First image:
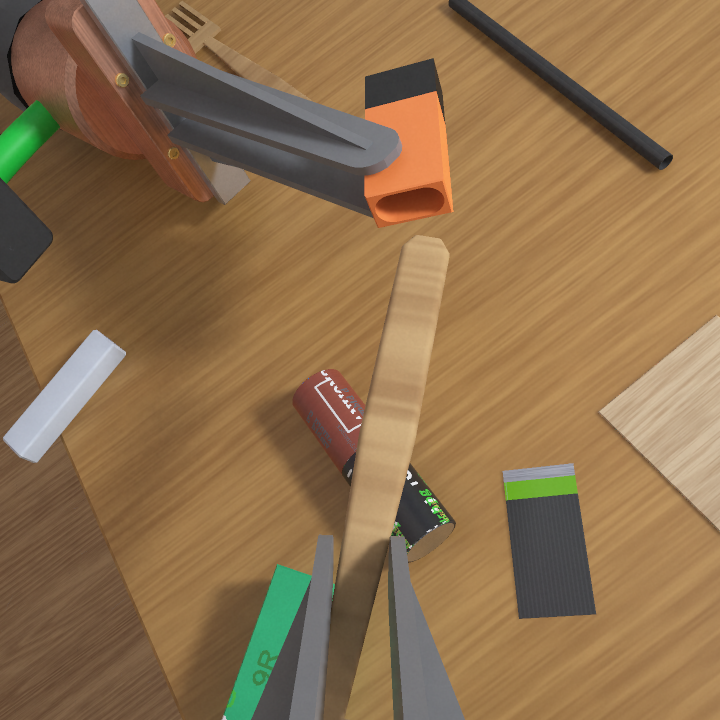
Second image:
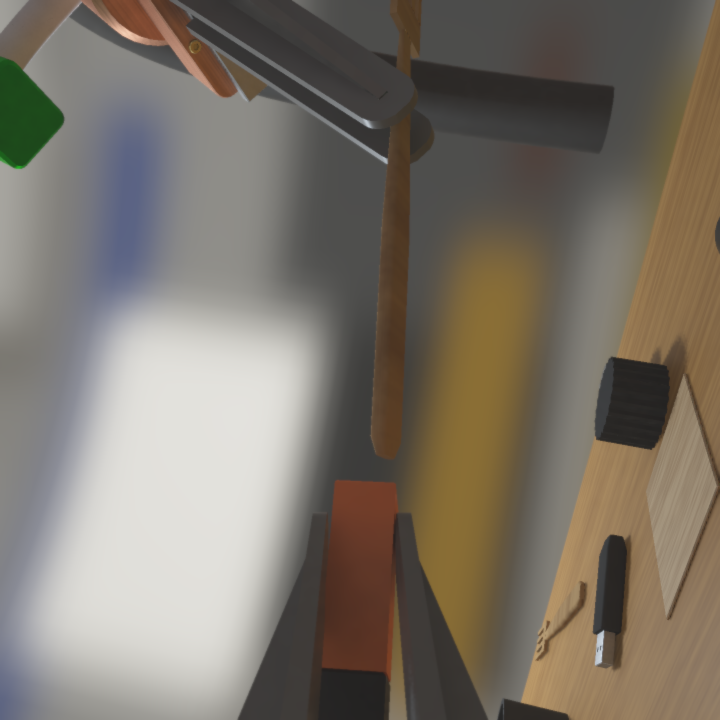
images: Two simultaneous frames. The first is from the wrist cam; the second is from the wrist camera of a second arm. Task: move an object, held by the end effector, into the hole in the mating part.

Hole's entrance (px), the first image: (409, 205)
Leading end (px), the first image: (428, 239)
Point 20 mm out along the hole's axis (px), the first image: (412, 261)
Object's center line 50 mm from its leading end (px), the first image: (392, 408)
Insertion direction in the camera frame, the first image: [0.00, -0.83, 0.56]
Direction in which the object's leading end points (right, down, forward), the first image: [0.20, -0.85, 0.49]
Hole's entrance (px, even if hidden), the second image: (368, 496)
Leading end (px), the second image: (385, 456)
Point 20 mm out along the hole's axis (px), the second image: (374, 412)
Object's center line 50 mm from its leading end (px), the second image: (394, 255)
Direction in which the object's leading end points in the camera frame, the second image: [-0.06, 0.96, -0.27]
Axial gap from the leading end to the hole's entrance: 11 mm
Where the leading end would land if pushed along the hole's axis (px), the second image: (382, 502)
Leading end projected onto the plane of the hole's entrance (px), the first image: (426, 209)
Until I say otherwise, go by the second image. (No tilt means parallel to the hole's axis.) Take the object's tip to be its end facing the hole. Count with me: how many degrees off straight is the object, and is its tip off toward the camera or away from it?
12 degrees, away from the camera.
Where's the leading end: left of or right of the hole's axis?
Right
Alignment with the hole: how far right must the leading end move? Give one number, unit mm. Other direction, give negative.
-3
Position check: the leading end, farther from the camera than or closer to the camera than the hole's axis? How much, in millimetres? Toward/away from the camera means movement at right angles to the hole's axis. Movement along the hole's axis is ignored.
Farther, 4 mm
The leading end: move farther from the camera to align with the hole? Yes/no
No
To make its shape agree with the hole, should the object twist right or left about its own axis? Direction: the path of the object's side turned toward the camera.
Right
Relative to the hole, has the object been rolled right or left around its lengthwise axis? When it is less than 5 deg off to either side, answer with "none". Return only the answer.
Left
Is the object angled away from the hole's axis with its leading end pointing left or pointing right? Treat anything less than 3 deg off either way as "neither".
neither
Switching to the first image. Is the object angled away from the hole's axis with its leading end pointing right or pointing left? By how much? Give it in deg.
Right, 12 deg
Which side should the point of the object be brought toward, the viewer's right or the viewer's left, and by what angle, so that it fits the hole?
The viewer's left, 12°
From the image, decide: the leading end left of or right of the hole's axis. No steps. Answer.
Right
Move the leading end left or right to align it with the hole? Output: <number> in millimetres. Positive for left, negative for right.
4
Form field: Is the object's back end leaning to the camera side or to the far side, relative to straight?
The back end leans 3° to the far side.
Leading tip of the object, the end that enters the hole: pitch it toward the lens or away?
Away
